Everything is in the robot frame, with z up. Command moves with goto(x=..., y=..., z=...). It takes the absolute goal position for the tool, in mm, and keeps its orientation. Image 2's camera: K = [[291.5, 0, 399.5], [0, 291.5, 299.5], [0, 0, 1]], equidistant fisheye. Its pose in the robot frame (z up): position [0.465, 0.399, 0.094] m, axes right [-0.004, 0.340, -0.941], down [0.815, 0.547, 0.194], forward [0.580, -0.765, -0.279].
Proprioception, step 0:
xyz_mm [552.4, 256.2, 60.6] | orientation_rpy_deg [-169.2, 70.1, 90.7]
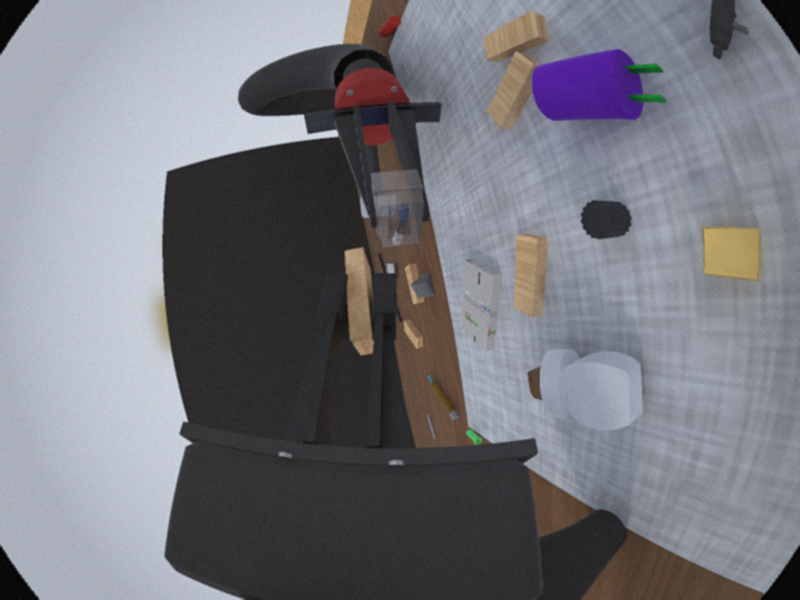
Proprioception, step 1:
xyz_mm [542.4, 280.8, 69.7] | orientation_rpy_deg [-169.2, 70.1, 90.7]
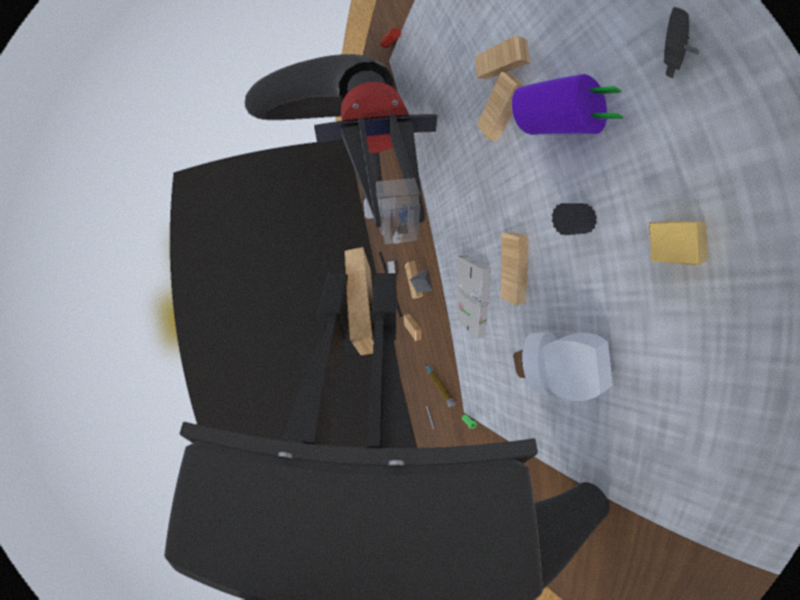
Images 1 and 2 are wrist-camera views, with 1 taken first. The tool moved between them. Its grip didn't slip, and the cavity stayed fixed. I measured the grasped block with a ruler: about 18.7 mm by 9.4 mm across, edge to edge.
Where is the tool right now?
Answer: [542.4, 280.8, 69.7]
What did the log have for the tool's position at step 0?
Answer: [552.4, 256.2, 60.6]
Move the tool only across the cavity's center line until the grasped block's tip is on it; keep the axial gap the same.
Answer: goto(x=540.9, y=285.7, z=43.1)
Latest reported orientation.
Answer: [-169.2, 70.1, 90.7]
